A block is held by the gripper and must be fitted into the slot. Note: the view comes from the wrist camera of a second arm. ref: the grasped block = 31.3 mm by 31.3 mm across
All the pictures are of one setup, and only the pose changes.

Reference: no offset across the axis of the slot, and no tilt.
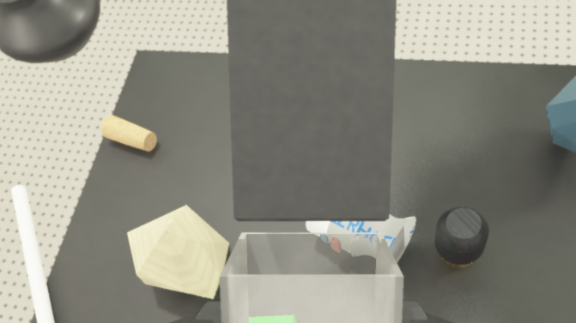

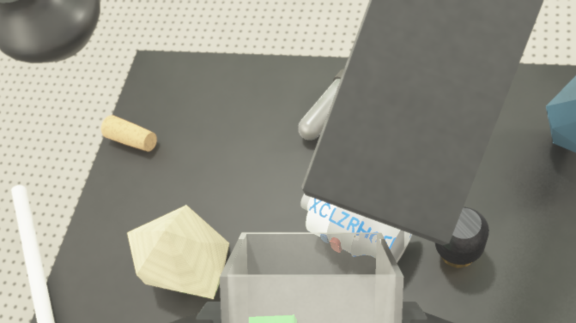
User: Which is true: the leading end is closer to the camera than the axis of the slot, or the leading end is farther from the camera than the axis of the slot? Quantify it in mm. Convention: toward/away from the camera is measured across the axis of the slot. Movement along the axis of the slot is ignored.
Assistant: Closer, 0.7 mm

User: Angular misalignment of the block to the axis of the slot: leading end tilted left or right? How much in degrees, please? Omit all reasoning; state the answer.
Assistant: Left, 20°

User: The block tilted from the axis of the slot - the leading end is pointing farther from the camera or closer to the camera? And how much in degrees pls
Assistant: Closer, 10°

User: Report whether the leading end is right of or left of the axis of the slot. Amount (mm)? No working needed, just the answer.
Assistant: Right, 12.3 mm

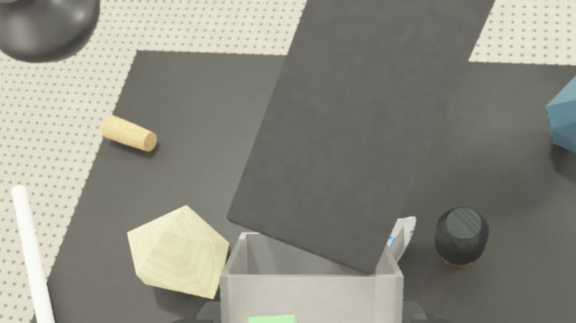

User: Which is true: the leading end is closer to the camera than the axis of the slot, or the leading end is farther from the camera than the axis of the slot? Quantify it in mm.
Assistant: Closer, 3.0 mm

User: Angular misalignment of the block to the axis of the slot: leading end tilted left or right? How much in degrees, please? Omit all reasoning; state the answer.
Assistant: Left, 22°

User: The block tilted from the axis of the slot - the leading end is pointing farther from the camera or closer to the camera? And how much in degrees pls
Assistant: Farther, 1°

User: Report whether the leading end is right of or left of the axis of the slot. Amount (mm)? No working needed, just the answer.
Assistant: Left, 2.3 mm

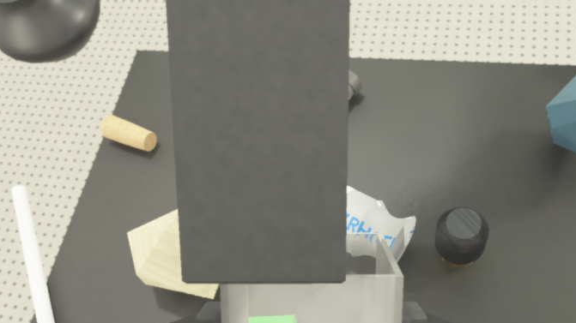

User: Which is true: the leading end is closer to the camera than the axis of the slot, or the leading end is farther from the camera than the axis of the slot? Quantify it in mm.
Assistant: Closer, 8.3 mm

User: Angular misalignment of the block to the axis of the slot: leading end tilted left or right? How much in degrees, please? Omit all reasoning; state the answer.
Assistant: 0°

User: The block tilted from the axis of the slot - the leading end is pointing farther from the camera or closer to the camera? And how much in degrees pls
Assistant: 0°

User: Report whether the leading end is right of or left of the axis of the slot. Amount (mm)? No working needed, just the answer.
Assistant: Left, 9.6 mm

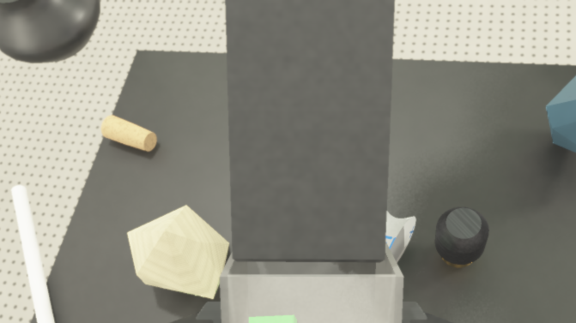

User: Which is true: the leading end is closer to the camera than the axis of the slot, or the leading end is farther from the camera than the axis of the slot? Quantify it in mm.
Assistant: Farther, 0.1 mm

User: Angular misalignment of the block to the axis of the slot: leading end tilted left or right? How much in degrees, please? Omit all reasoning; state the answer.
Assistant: 0°

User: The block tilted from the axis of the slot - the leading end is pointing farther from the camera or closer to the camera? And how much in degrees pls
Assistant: 0°

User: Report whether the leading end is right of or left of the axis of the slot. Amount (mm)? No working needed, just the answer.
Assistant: Left, 0.6 mm

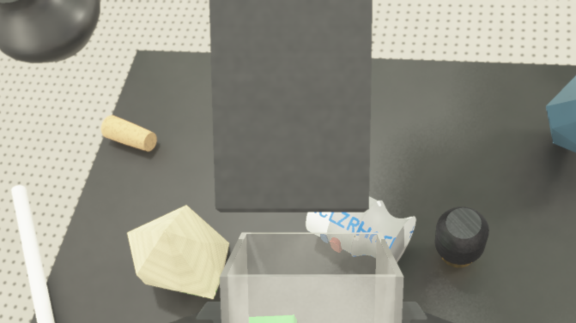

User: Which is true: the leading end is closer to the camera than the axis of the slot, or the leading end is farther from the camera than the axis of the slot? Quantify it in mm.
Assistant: Farther, 1.8 mm

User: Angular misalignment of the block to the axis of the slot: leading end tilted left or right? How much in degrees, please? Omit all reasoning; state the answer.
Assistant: 0°

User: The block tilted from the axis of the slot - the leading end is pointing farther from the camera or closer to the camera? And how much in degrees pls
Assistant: Closer, 4°

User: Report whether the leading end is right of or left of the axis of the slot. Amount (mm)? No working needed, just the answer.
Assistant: Left, 3.9 mm

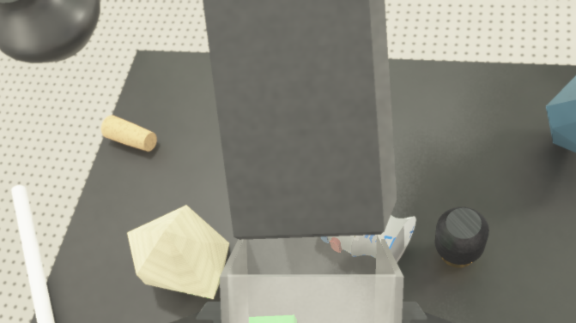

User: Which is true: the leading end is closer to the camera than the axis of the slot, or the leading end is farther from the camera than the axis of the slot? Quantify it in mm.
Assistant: Closer, 1.1 mm

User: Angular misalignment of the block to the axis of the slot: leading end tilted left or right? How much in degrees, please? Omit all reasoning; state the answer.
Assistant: Right, 5°

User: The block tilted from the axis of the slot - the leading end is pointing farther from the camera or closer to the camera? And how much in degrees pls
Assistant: 0°

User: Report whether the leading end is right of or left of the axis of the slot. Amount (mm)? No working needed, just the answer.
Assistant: Right, 2.5 mm

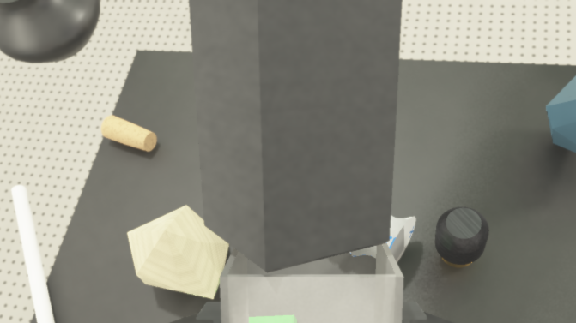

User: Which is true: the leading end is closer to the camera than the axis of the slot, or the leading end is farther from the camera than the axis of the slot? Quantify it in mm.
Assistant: Farther, 0.4 mm

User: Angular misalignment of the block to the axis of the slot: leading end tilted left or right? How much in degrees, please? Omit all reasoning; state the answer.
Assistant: 0°

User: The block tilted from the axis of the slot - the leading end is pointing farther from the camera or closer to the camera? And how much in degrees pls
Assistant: Farther, 7°

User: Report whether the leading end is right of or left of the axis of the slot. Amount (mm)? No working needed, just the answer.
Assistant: Left, 4.1 mm
